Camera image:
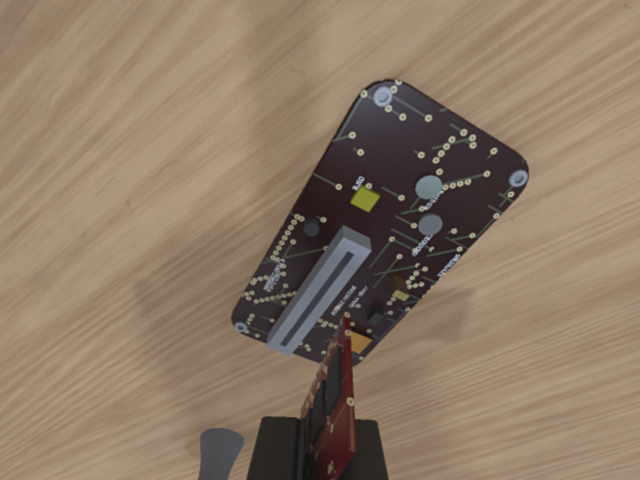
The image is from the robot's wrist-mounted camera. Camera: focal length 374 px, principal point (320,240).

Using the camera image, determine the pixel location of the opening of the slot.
(313,303)

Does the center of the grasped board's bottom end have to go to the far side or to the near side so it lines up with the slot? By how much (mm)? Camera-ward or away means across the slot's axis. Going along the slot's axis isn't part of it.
near side, 7 mm

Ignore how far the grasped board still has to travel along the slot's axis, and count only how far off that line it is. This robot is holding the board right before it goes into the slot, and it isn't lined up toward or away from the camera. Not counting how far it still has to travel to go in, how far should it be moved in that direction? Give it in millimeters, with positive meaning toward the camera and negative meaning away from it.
+7 mm

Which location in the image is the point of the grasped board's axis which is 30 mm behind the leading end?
(319,469)

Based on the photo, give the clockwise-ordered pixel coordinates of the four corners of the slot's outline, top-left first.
(347,251), (354,254), (285,346), (279,344)

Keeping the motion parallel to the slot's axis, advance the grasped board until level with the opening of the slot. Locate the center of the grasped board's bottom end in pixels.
(323,319)

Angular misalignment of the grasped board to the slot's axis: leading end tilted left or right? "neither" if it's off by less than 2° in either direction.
neither

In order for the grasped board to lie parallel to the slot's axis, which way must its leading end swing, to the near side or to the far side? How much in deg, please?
near side, 0.2°

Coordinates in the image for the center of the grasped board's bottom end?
(322,366)

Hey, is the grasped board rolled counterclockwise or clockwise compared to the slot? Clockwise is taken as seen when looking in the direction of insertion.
counterclockwise

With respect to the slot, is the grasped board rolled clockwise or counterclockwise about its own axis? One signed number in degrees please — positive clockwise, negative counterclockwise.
-12.7

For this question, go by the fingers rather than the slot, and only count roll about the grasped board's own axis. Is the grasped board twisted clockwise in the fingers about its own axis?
yes

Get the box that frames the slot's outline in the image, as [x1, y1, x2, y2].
[279, 251, 354, 346]
